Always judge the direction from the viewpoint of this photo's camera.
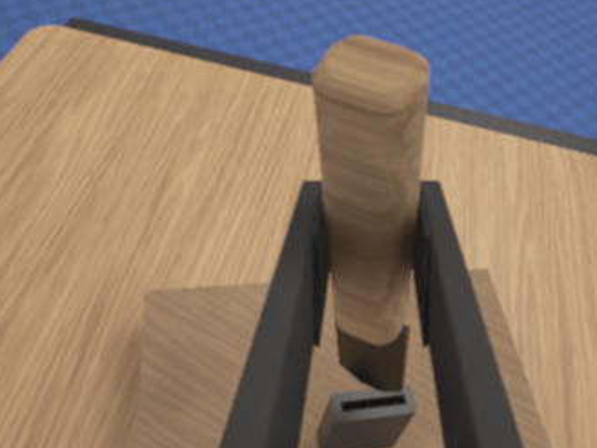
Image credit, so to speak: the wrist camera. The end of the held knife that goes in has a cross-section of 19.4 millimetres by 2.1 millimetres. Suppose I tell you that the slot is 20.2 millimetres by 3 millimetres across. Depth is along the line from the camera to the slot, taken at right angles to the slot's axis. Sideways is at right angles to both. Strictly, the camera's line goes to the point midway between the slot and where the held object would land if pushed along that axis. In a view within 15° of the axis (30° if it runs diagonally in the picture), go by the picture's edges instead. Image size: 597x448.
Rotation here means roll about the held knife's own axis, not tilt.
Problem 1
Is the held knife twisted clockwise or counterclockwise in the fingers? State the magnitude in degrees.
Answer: Clockwise, 24.6°
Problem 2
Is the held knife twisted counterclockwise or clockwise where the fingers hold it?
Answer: Clockwise
